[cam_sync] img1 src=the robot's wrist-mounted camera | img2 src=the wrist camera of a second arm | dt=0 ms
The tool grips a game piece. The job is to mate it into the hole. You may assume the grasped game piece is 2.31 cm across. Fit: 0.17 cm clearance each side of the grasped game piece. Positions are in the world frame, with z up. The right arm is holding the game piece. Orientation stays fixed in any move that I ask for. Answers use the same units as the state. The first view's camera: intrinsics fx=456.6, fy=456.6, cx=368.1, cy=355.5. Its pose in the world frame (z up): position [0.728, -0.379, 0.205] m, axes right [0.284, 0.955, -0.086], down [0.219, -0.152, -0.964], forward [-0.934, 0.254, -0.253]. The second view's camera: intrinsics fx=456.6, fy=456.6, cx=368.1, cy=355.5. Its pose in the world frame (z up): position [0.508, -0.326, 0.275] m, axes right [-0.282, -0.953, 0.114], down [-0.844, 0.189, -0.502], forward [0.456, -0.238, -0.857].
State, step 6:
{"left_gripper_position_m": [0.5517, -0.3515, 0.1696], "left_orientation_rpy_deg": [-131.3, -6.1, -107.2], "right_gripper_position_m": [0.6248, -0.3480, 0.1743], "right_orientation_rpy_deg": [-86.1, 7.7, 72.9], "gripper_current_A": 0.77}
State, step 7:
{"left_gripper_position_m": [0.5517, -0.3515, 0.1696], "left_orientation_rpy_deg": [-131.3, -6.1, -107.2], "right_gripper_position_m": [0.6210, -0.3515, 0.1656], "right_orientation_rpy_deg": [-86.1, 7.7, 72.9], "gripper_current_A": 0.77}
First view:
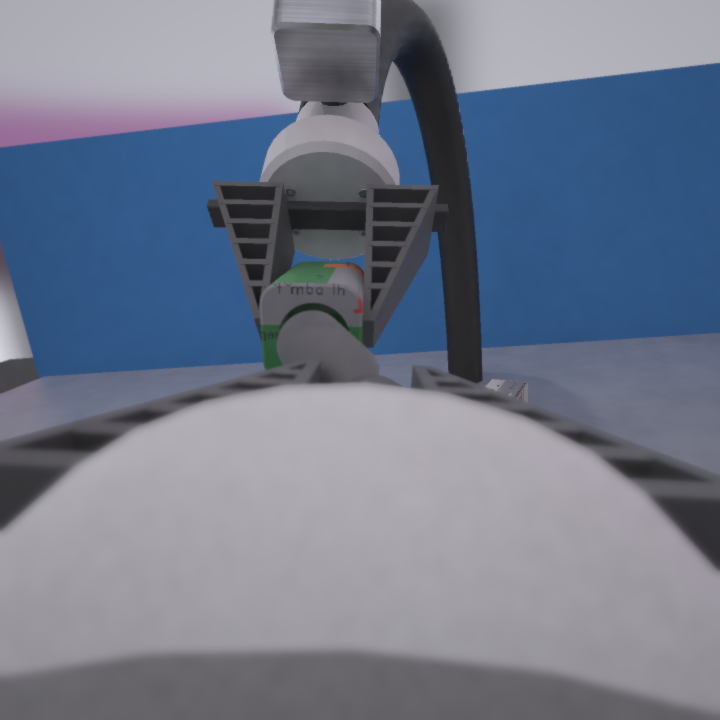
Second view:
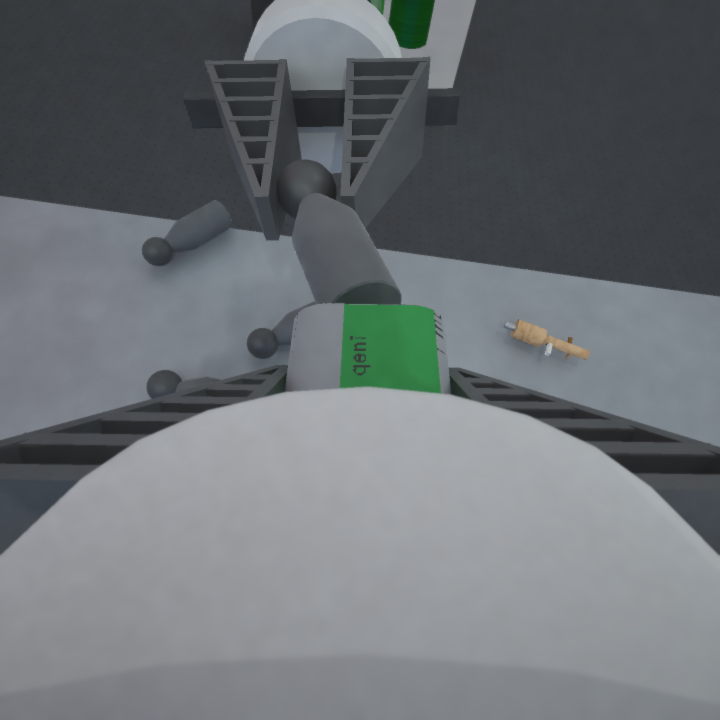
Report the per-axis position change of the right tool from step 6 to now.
[-0.0038, -0.0035, -0.0087]

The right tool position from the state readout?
[0.6210, -0.3515, 0.1656]

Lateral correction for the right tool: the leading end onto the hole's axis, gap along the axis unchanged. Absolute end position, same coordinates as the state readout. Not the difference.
[0.6207, -0.3519, 0.1639]
